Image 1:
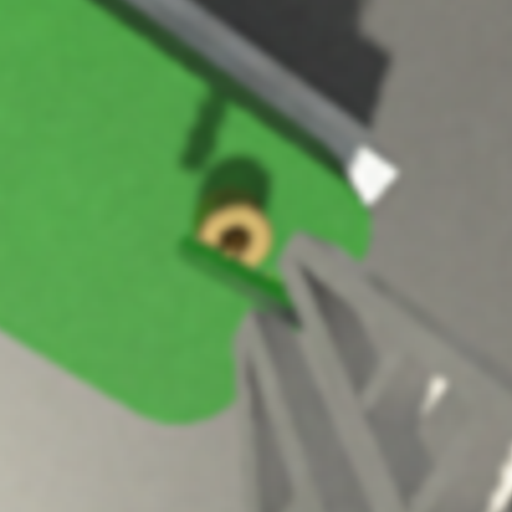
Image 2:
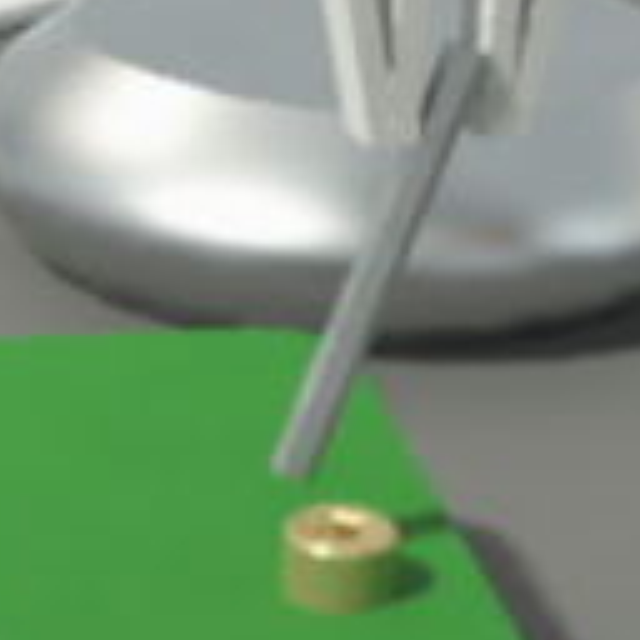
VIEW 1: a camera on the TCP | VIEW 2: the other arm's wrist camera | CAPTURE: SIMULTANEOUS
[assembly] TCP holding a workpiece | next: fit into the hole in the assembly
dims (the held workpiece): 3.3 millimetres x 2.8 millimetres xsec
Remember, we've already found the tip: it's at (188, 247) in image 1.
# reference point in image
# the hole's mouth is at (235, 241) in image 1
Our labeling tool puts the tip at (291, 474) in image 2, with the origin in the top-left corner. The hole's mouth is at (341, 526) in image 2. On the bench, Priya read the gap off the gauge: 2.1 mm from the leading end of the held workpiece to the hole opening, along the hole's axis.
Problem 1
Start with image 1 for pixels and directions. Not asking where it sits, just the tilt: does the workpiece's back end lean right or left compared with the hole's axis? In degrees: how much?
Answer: Right, 15°
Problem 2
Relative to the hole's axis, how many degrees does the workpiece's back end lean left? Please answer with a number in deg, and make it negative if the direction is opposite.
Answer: -15
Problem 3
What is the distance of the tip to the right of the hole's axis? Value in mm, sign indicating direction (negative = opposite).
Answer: -4.8
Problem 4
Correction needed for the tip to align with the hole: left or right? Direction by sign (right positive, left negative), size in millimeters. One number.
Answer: 4.8
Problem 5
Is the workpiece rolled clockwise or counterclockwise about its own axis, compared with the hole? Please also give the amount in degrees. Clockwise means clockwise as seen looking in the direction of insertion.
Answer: Unclear from this view: probably between 19° clockwise and 26° counterclockwise. A closer look or another angle would help.
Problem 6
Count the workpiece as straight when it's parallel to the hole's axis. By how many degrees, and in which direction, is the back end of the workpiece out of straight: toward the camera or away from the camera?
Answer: 12°, toward the camera
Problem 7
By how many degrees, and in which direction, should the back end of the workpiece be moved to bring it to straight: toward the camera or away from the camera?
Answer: 12°, away from the camera
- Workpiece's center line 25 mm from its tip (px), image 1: (282, 300)
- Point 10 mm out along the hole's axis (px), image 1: (252, 286)
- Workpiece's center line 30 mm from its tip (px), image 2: (451, 90)
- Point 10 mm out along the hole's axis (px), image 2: (349, 397)
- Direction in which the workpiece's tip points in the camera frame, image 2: [-0.35, 0.87, 0.33]
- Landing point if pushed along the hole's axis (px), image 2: (290, 500)
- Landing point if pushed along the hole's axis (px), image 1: (186, 238)
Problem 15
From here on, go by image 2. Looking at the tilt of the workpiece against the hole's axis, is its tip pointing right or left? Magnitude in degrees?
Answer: Left, 18°
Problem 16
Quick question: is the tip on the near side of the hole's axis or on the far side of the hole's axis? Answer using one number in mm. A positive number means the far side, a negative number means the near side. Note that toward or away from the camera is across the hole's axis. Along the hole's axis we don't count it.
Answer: 3.8
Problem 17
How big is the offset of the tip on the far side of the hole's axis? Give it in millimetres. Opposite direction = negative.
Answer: 3.8
